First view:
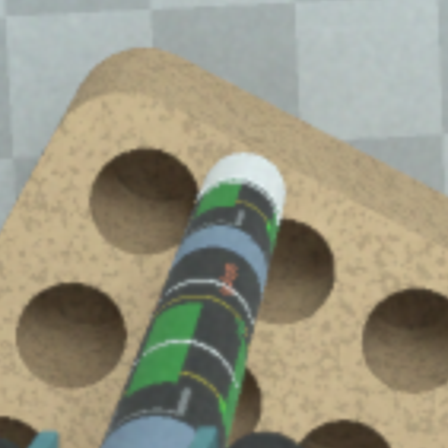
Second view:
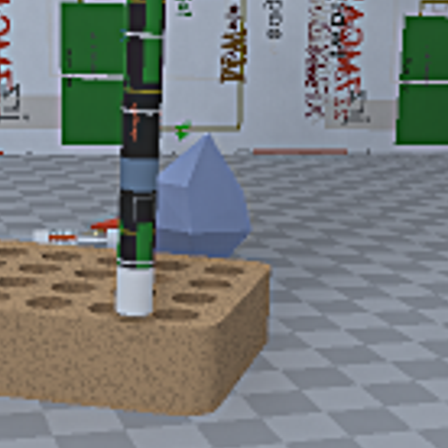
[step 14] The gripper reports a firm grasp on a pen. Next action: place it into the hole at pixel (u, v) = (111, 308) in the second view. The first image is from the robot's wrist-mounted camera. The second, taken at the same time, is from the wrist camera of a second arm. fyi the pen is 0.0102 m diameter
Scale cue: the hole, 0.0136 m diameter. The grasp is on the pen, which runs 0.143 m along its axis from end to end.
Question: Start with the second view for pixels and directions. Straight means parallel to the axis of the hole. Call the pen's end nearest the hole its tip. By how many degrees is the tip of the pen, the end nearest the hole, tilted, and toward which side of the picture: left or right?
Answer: 2° to the left
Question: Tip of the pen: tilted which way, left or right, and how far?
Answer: 2° to the left
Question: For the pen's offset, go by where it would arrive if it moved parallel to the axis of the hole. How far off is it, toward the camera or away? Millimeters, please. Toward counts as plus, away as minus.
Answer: +10 mm
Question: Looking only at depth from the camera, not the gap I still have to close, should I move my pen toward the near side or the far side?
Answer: Toward the far side.
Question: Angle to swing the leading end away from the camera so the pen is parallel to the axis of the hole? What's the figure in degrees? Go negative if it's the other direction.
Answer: -2
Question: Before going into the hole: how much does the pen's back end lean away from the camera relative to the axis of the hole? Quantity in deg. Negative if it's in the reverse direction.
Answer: -2
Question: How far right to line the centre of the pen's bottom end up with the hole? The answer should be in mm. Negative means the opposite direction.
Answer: -6
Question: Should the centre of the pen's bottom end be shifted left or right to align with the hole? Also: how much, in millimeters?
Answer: left, 6 mm
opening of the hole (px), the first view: [281, 271]
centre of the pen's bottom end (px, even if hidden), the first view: [244, 192]
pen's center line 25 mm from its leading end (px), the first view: [227, 245]
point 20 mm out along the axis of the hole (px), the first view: [275, 325]
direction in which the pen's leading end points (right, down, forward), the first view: [-0.05, -0.04, 1.00]
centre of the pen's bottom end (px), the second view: [133, 313]
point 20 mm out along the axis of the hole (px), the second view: [111, 240]
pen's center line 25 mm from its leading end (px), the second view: [137, 226]
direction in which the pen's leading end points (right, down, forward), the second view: [-0.08, 0.95, 0.31]
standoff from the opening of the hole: 1 mm
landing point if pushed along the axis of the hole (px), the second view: [133, 317]
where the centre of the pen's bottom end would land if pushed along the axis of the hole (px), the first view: [244, 189]
